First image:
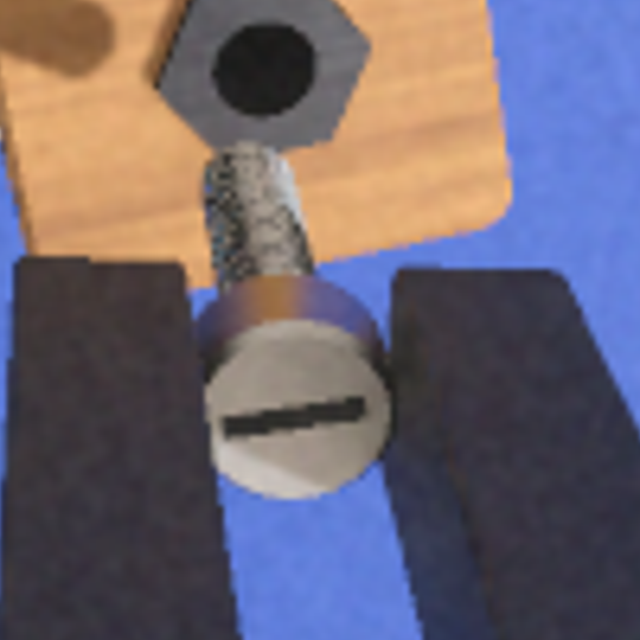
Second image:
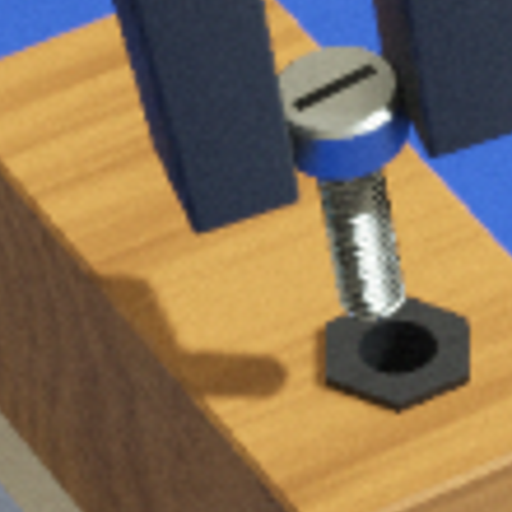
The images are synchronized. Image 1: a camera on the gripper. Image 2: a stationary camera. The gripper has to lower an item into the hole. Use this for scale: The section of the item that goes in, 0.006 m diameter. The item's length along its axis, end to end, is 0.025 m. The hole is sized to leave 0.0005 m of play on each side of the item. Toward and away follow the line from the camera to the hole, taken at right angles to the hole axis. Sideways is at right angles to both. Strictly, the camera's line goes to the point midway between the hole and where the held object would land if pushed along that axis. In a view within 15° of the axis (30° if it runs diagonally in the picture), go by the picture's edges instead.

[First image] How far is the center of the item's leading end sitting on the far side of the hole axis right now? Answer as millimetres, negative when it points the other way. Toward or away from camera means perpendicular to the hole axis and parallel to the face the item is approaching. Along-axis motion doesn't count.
1.5

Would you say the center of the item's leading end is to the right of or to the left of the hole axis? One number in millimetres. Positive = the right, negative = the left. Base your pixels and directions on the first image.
-3.9

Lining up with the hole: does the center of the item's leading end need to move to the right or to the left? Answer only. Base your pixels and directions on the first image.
Right

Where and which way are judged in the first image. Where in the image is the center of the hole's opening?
(264,69)

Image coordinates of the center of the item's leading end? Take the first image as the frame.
(246,182)

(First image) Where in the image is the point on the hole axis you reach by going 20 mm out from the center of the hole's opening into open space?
(335,224)

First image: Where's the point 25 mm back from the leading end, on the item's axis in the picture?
(293,417)

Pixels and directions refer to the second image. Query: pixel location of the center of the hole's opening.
(397,347)

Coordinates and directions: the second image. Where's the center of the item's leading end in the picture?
(372,297)

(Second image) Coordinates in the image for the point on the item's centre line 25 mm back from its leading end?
(334,88)

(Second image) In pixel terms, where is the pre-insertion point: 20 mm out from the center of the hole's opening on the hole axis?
(389,176)

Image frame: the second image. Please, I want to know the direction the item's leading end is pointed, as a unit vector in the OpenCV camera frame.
[0.07, 0.70, 0.71]

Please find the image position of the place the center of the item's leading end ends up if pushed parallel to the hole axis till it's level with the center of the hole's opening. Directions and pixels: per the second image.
(376,377)

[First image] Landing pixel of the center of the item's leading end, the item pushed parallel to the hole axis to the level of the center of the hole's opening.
(217,111)
